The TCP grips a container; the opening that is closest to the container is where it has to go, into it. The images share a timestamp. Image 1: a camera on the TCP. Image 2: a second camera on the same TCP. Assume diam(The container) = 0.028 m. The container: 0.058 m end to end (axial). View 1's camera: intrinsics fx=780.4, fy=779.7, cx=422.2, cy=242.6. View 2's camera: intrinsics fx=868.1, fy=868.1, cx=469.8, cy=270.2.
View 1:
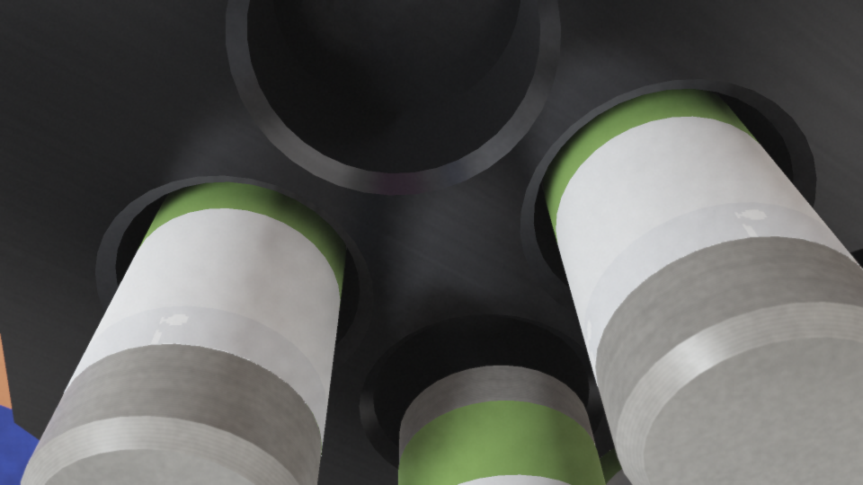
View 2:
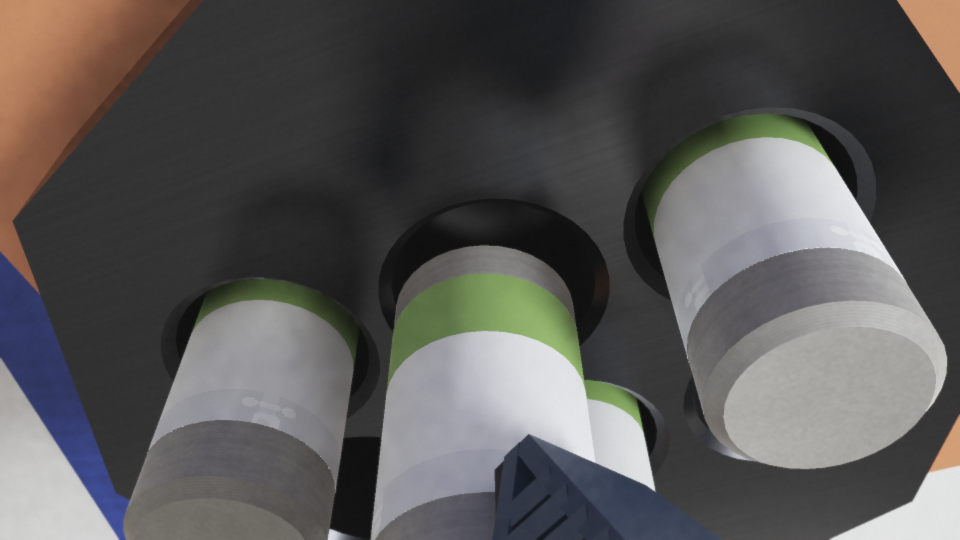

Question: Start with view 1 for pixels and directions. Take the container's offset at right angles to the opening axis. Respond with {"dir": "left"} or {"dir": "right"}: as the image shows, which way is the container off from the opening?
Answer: {"dir": "right"}
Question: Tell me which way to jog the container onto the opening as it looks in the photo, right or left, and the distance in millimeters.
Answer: Left, 1.4 millimeters
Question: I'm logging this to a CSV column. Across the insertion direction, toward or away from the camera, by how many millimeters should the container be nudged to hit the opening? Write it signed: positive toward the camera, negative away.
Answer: 1.0
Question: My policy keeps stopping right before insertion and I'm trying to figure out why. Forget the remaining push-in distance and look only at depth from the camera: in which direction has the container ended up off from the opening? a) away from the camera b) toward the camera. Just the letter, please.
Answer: a
